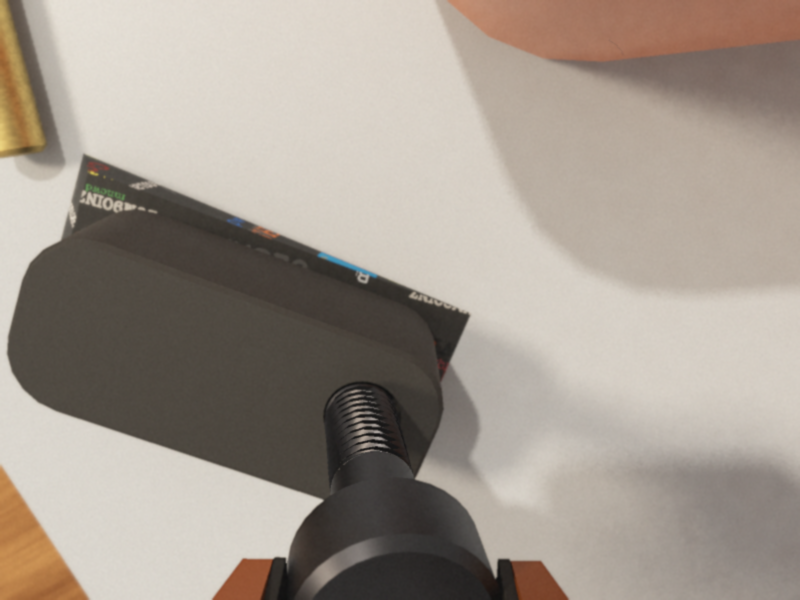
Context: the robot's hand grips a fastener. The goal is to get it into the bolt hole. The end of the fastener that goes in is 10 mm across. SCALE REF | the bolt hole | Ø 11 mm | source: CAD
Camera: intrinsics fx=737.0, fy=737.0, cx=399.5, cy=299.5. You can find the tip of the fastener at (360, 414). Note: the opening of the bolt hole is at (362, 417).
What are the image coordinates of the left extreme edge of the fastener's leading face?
(325, 413)
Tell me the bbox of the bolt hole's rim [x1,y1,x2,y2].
[323, 381, 401, 452]
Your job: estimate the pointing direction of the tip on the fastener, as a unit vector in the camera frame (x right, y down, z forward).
[-0.13, -0.32, 0.94]
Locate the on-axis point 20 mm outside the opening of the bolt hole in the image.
(356, 494)
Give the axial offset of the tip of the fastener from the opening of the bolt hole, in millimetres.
3 mm
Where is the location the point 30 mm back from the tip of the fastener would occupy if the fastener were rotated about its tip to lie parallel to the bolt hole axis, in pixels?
(348, 550)
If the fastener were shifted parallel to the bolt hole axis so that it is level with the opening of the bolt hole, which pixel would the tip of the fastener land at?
(361, 405)
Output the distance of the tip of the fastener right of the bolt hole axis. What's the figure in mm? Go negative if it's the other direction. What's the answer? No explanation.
0
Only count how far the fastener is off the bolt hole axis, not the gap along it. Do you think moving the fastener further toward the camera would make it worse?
Yes
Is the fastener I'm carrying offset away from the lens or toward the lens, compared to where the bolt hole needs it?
It's offset toward the lens.
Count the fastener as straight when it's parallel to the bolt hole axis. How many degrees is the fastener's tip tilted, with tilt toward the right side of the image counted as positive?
-7°
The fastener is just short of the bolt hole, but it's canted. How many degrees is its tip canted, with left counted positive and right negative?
+7°
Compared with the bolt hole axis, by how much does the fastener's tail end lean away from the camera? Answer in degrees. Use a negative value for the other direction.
1
